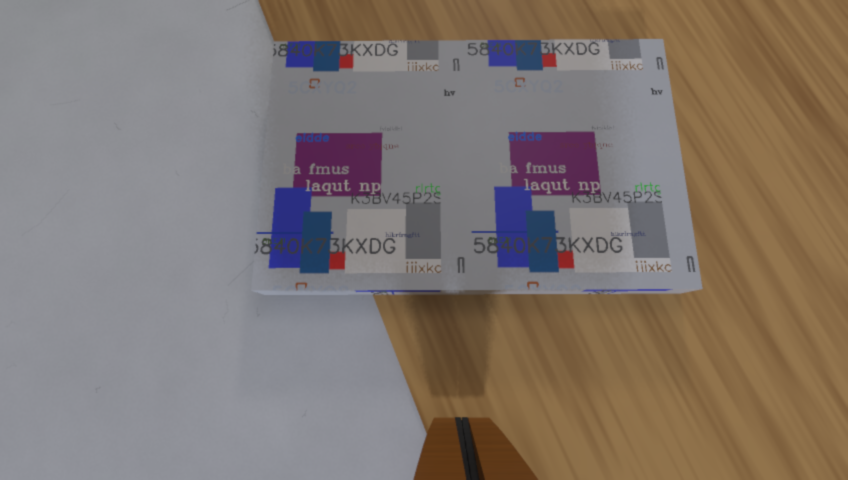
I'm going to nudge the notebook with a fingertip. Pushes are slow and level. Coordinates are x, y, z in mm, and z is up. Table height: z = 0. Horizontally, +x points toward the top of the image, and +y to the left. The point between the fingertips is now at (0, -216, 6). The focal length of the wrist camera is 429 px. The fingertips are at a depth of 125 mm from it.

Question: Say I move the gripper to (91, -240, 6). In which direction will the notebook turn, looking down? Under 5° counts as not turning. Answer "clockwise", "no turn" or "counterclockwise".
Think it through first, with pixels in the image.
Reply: The push goes from (461, 423) to (525, 136).
In the image, it goes mostly up.
The center of mass is at (470, 163).
The push's line passes right of the center of mass.
Pushing up, right of the center of mass, turns it counterclockwise.
Answer: counterclockwise

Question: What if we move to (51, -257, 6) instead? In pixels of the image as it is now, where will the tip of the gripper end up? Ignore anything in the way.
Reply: (588, 250)

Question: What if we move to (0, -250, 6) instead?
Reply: (579, 423)
